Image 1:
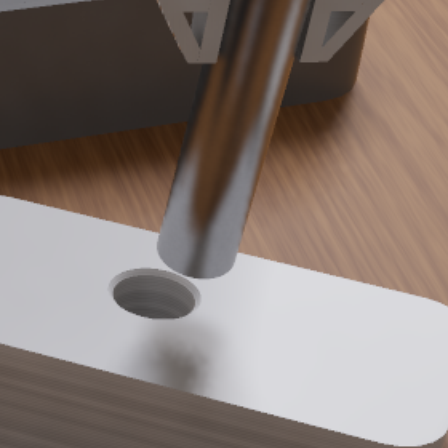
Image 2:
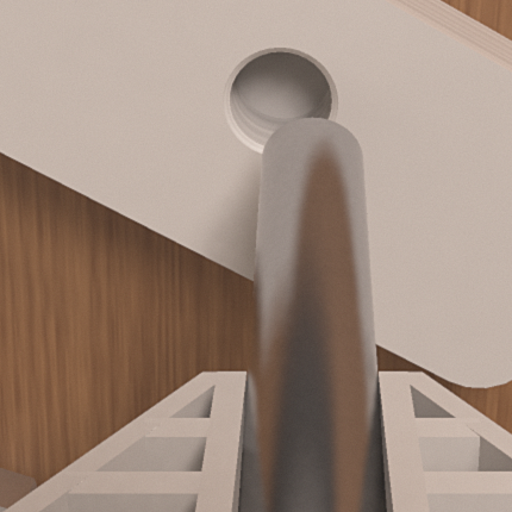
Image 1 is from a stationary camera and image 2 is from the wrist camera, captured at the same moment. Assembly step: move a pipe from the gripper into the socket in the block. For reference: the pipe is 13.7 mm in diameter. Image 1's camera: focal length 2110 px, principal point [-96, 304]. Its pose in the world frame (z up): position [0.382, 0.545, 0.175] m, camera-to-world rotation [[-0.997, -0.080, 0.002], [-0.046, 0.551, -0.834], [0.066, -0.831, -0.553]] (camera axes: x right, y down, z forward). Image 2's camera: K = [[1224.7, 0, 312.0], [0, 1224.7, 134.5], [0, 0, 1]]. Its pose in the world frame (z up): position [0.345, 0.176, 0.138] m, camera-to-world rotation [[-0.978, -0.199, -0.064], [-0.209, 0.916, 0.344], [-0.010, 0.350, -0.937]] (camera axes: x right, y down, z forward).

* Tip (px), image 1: [196, 251]
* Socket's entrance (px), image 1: [154, 293]
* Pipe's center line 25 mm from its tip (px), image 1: [226, 139]
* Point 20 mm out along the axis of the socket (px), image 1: [170, 195]
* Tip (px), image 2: [312, 161]
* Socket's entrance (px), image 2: [280, 103]
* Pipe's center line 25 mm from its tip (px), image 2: [312, 276]
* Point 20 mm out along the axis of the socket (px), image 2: [275, 154]
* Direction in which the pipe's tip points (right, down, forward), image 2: [0.00, -0.51, 0.86]
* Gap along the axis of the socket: 11.3 mm
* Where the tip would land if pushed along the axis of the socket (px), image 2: [313, 132]
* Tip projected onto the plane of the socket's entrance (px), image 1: [186, 306]
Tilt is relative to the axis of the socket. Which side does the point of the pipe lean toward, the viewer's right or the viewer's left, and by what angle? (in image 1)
The viewer's left, 4°
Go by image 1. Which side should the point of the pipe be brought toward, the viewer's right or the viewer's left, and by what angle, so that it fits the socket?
The viewer's right, 4°
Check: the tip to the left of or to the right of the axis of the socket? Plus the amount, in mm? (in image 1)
Right, 5.9 mm
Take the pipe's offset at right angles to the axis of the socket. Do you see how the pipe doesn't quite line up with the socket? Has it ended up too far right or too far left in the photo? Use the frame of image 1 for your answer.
It's ended up too far right.
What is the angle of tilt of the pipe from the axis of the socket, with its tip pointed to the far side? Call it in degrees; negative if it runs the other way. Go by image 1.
10
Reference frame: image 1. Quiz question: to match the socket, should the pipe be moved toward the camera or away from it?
Away from it
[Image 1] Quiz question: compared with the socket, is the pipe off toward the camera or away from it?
Toward it
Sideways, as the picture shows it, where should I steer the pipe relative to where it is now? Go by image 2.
Further left
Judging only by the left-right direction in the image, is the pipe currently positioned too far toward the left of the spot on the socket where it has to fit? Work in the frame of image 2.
No
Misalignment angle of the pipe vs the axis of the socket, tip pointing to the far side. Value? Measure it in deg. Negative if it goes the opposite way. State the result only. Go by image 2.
-10
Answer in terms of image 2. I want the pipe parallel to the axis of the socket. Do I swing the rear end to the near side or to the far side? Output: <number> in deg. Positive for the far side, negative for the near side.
-10
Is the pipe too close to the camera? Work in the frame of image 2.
No.
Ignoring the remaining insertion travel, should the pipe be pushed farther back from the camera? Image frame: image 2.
No.
